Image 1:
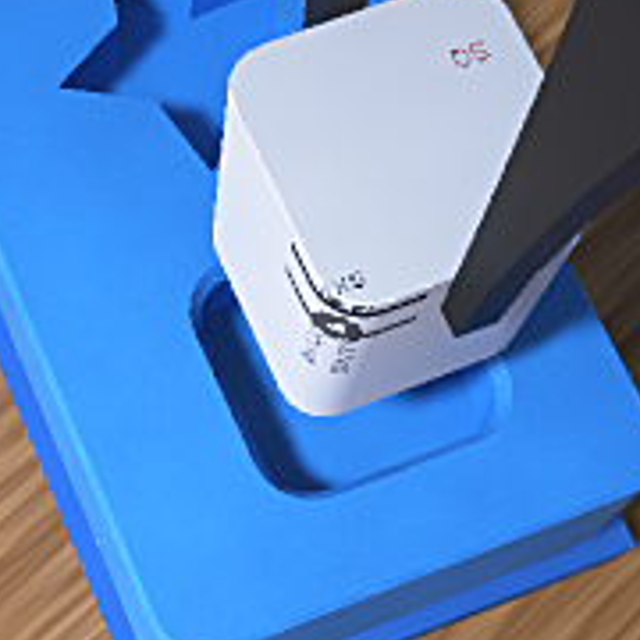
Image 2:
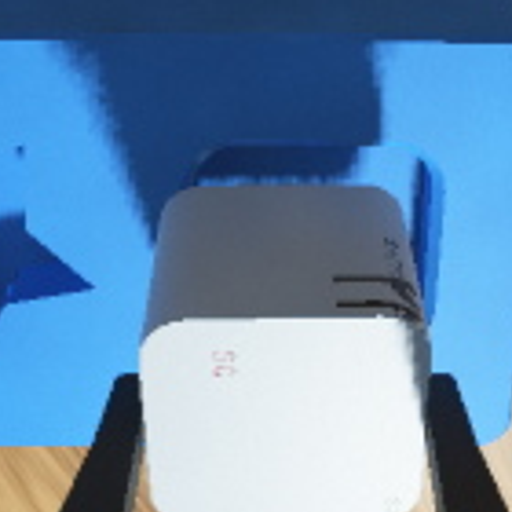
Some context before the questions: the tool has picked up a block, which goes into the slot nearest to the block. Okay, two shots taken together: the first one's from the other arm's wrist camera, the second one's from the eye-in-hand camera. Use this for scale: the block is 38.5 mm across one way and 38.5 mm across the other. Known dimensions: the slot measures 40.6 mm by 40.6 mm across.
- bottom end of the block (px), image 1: (363, 277)
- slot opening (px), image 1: (349, 349)
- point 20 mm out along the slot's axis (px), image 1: (376, 276)
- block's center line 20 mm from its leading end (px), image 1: (393, 193)
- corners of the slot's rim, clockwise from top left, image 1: (186, 285), (410, 206), (517, 414), (285, 502)
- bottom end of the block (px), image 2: (282, 283)
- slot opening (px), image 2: (312, 252)
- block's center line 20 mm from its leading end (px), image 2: (284, 370)
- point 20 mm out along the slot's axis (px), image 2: (314, 328)
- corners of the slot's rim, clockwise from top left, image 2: (191, 150), (436, 152), (421, 343), (199, 342)
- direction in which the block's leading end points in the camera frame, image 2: [-0.02, -0.45, 0.89]
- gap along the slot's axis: 11 mm
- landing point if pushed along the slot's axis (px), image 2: (283, 242)
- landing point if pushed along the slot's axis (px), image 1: (348, 318)

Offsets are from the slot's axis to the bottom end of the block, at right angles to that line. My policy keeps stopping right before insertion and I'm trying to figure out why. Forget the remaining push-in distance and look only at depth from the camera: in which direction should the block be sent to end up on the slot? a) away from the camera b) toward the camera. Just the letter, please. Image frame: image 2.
a

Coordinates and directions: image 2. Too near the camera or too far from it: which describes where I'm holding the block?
Too near the camera.
